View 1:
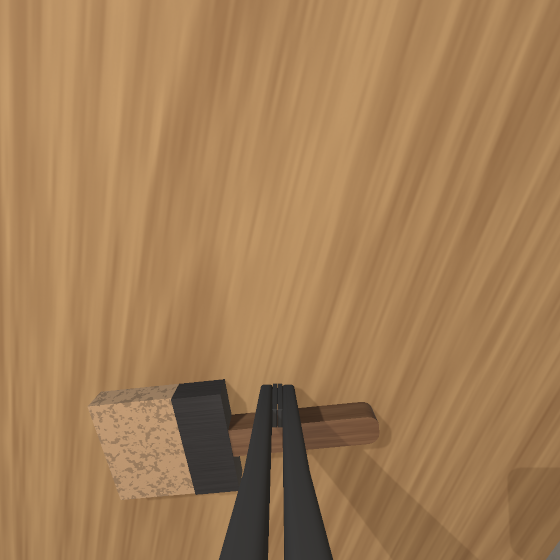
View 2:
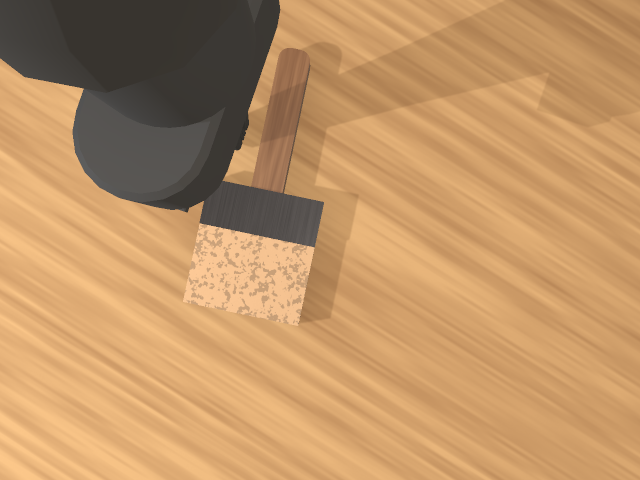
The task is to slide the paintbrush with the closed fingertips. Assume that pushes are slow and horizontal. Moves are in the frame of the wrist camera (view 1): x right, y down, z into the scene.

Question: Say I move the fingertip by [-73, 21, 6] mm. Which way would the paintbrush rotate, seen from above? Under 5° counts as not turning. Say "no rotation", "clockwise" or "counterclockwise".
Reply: counterclockwise

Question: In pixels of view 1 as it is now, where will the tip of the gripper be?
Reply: [149, 423]

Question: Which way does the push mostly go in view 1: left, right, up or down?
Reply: left
